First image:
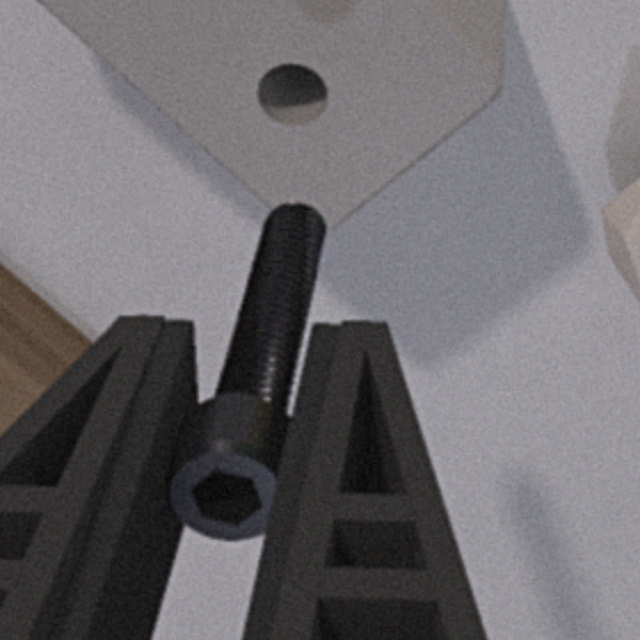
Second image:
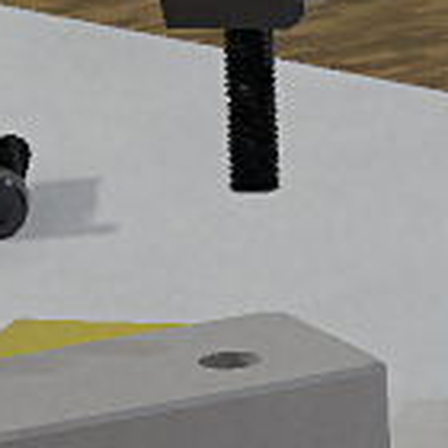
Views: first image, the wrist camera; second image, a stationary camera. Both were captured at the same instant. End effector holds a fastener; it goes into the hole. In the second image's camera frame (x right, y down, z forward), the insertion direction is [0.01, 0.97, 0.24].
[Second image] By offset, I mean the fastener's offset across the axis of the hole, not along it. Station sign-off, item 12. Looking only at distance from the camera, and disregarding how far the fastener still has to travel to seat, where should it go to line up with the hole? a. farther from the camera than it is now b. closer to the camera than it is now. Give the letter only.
b
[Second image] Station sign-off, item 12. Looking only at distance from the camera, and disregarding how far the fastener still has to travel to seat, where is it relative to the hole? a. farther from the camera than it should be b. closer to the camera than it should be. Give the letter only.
a
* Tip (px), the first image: (295, 227)
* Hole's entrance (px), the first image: (292, 95)
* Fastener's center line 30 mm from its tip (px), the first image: (235, 464)
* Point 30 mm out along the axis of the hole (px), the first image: (239, 268)
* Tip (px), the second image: (255, 188)
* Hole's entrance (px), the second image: (230, 360)
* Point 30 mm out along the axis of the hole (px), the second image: (216, 103)
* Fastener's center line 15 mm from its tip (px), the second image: (249, 59)
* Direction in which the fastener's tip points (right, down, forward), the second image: [0.00, 0.97, 0.24]
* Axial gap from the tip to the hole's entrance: 19.5 mm
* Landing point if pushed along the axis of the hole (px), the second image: (263, 353)
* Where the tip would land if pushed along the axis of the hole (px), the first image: (323, 120)
